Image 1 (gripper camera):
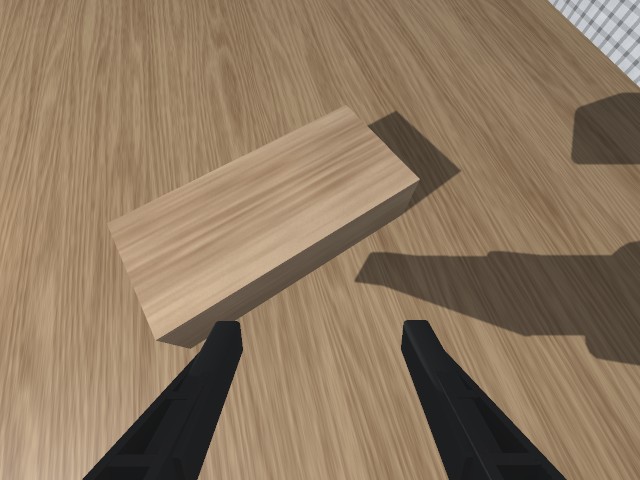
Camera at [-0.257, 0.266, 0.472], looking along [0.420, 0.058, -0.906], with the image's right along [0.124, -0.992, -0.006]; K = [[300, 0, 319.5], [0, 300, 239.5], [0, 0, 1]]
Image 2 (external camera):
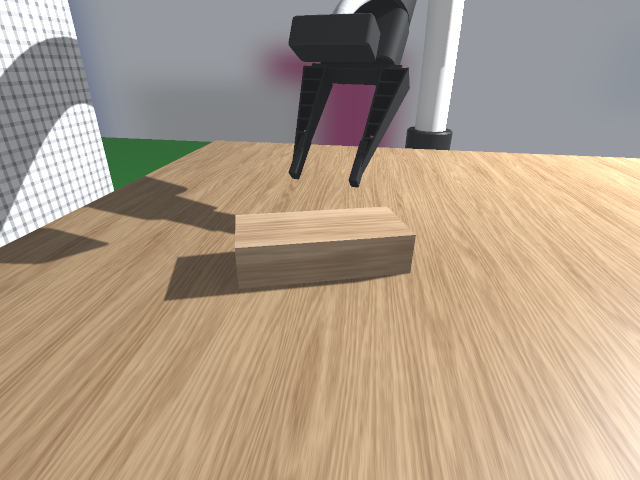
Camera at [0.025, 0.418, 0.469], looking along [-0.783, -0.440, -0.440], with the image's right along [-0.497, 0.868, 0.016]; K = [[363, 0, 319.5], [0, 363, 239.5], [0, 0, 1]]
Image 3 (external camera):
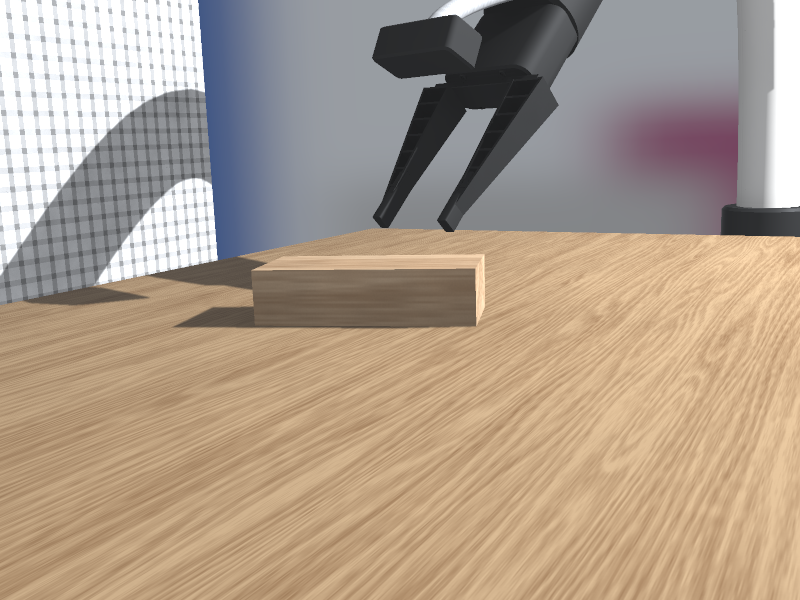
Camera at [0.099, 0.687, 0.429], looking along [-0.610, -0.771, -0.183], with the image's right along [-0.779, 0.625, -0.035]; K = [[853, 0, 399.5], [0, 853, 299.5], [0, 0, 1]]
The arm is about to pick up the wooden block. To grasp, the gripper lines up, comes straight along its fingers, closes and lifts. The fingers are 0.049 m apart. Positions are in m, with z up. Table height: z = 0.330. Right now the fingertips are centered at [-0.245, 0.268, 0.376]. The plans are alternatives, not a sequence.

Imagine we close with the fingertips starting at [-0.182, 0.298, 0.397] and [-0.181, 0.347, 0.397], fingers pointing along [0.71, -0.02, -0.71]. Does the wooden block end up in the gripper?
No

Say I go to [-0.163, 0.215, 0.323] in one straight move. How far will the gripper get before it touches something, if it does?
About 0.053 m

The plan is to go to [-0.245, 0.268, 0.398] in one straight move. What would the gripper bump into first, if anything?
Nothing

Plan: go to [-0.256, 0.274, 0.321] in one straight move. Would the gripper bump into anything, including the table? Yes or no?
Yes

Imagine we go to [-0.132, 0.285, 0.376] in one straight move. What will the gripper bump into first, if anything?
Nothing
